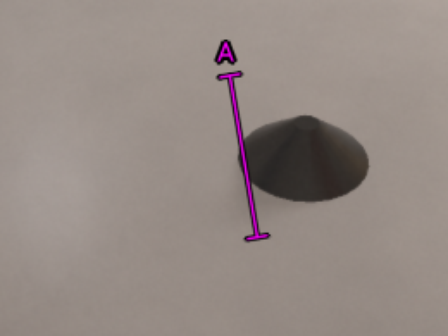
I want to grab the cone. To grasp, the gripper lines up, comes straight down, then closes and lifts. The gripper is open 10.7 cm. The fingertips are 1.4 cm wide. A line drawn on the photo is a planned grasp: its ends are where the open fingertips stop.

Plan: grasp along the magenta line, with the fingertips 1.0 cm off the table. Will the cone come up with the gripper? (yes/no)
no
